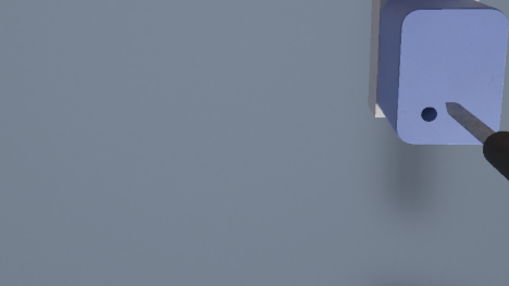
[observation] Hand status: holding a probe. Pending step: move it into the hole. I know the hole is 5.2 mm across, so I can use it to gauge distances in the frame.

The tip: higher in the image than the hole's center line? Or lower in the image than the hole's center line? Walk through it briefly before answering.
Tip at (446, 102), hole at (429, 114)
Gap along the axis ≈ 12.6 mm
Pushed straight in, it lands at (432, 89)
Its miss has a component of 25.0 px up in the image
Scale that way ≈ 2.87 px/mm
Offset = 25.0 / 2.87 = 8.7 mm
So: higher
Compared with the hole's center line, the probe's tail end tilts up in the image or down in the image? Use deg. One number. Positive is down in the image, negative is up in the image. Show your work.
Tip at (446, 102)
30 mm back along its center line: (490, 138)
If it were straight, that would be at (489, 145)
The difference has a component of 6.4 px up in the image
At about 3.78 px/mm, that's 6.4 / 3.78 = 1.7 mm
Its tail end leans asin(1.7 / 30) = 3° that way, so its tip points down in the image
So: -3
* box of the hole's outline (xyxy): [421, 106, 437, 121]
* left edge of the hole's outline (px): (421, 114)
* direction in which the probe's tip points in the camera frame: [0.08, -0.14, 0.99]
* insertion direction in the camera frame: [0.08, -0.20, 0.98]
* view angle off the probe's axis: 25 deg
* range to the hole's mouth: 18.9 cm
